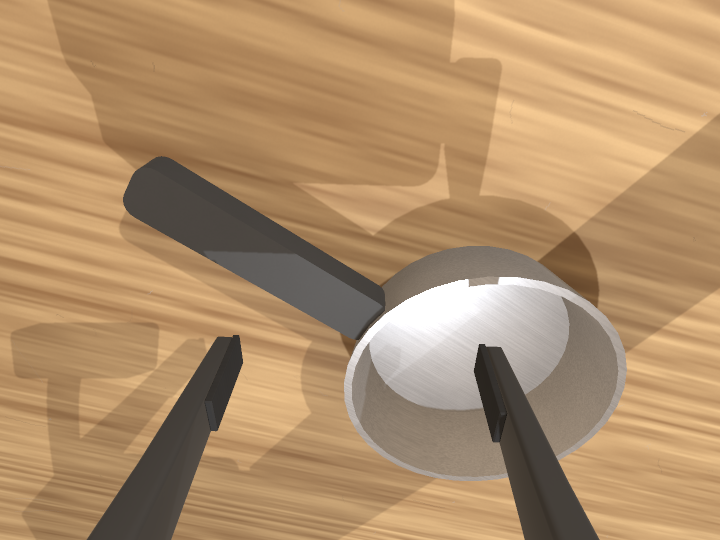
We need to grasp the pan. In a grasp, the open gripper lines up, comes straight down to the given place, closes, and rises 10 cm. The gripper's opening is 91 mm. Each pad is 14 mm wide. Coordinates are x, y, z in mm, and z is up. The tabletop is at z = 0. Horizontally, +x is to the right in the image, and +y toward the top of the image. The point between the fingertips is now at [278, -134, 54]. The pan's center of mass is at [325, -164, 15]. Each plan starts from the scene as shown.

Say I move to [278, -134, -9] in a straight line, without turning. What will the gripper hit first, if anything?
The pan

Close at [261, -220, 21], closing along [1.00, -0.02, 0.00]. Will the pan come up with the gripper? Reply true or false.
false

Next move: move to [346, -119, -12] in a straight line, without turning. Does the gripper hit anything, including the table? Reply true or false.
true

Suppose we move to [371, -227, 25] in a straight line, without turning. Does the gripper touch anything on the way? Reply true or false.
true
